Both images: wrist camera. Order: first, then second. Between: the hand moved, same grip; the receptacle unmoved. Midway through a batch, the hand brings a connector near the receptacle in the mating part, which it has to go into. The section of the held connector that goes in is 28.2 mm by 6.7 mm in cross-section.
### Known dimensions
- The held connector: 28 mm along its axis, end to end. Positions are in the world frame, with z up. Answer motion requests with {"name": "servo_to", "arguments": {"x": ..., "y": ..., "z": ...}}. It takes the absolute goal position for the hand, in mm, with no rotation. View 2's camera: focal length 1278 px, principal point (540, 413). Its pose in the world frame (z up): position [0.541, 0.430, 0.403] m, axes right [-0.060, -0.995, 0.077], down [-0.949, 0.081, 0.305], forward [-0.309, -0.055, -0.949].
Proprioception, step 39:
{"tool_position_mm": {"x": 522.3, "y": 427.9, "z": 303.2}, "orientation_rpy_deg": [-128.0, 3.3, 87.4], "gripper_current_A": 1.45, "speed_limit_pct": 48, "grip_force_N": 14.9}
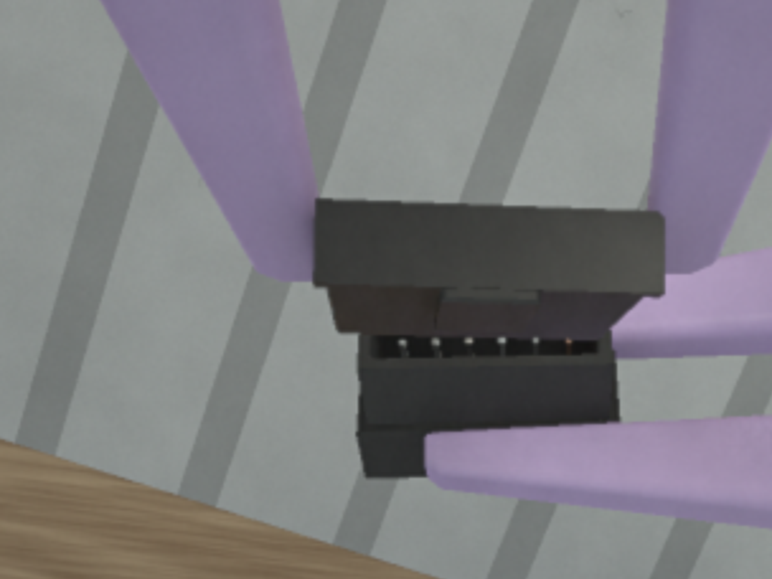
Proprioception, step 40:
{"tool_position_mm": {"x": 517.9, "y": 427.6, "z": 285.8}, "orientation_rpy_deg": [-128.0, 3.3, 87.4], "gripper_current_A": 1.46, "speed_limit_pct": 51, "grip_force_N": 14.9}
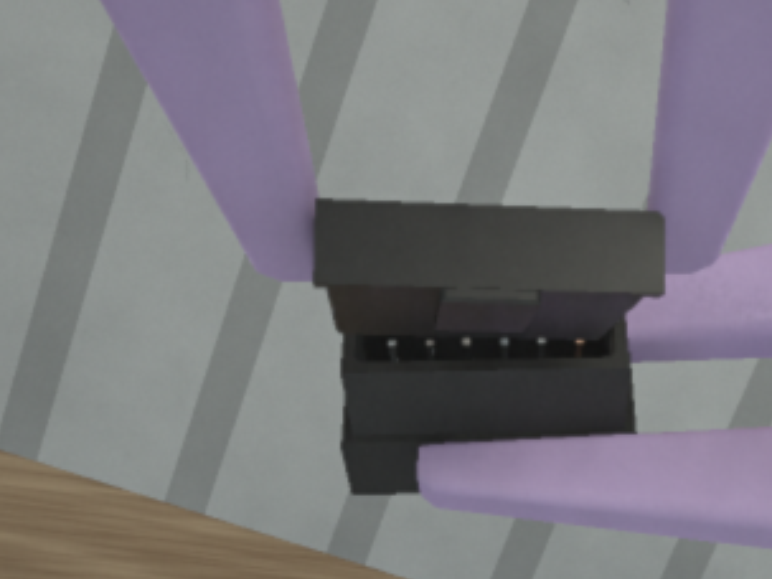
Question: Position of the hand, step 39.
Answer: {"x": 522.3, "y": 427.9, "z": 303.2}
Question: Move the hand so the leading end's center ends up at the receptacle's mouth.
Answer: {"name": "servo_to", "arguments": {"x": 513.5, "y": 426.2, "z": 280.5}}
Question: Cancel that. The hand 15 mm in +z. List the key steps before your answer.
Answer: Now at {"x": 517.9, "y": 427.6, "z": 285.8}
Move by {"x": 0.0, "y": 0.0, "z": 15.0}
x: 517.9 + 0.0 = 517.9
y: 427.6 + 0.0 = 427.6
z: 285.8 + 15.0 = 300.8
Answer: {"name": "servo_to", "arguments": {"x": 517.9, "y": 427.6, "z": 300.8}}
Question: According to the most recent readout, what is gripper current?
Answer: 1.46 A
